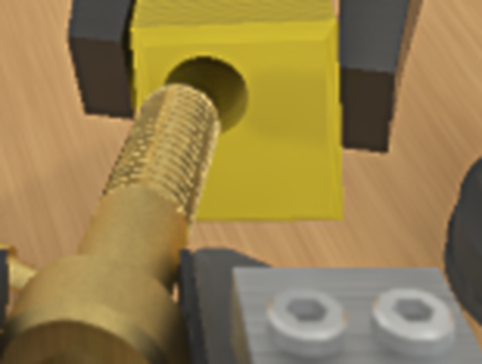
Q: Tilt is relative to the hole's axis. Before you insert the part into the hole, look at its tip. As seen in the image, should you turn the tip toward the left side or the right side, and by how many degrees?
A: The left side, 7.5 degrees

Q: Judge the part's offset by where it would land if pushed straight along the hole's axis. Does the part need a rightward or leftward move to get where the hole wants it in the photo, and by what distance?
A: Rightward, 3.6 mm

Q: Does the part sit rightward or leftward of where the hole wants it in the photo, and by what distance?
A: Leftward, 3.6 mm

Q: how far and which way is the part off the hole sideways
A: 3.6 mm left
